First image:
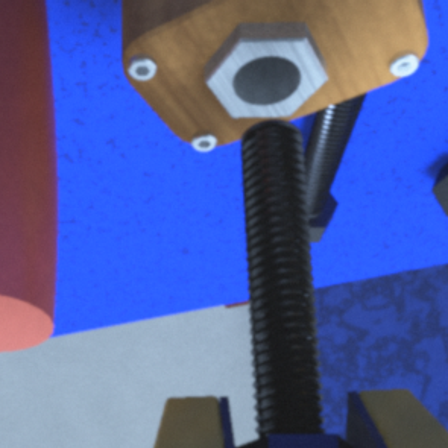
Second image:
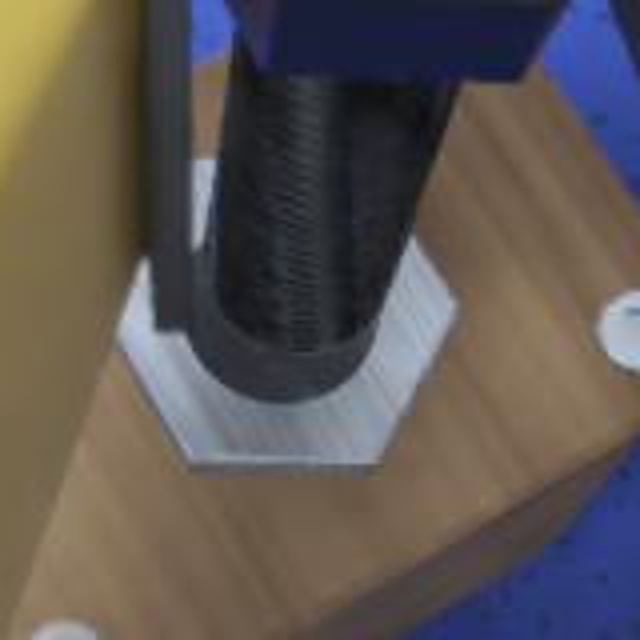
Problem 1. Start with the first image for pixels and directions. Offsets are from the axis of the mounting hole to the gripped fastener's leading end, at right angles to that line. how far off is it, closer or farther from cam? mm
closer, 1.1 mm
